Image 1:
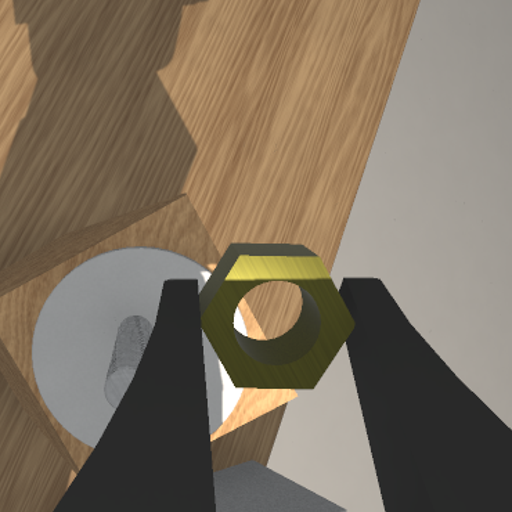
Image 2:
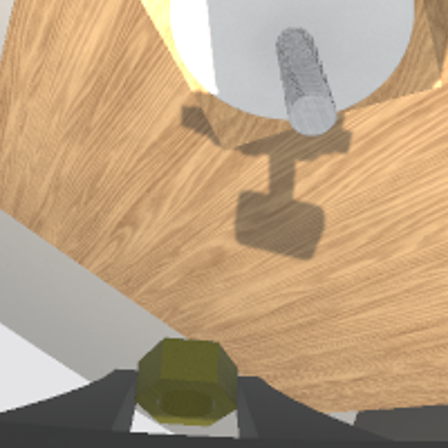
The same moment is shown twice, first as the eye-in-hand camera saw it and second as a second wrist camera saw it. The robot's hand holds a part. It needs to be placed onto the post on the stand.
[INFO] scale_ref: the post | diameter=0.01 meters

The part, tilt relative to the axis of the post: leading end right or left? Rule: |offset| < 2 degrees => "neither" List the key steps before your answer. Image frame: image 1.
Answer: Leading end at (263, 302)
10 mm back along its center line: (279, 327)
If it were straight, that would be at (279, 326)
The difference has a component of 0.3 px right
At about 8.77 px/mm, that's 0.3 / 8.77 = 0.0 mm
Its rear end leans asin(0.0 / 10) = 0° that way
=> neither
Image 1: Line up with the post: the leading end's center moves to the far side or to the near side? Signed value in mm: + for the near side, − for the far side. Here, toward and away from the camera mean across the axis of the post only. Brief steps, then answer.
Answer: Image 1: leading end at (263, 302), post at (127, 390)
Image 2: leading end at (188, 363), post at (312, 116)
Let g be the gap along the axis, d the offset away from image 1's camera, and s the offset to the right in image 1
s ≈ 23.3 mm
In image 1 it looks -13.4 mm out along the axis: 0.42 g + 0.88 d - 0.21 s = -13.4
In image 2 it looks 37.6 mm out along the axis: 0.52 g - 0.81 d - 0.26 s = 37.6
Solving: g = 39.5 mm, d = -28.5 mm
=> -28.5
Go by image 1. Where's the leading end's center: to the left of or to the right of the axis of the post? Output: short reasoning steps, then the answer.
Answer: Leading end at (263, 302), post at (127, 390)
Gap along the axis ≈ 39.4 mm
Pushed straight on, it lands at (228, 248)
Its miss has a component of 112.6 px right
Scale that way ≈ 4.84 px/mm
Offset = 112.6 / 4.84 = 23.3 mm
=> right
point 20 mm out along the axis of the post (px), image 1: (119, 441)
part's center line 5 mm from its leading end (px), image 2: (187, 387)
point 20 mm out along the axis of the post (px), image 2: (326, 176)
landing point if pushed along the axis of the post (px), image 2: (197, 219)
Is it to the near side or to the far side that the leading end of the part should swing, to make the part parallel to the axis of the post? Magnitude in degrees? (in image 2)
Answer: near side, 1 degree
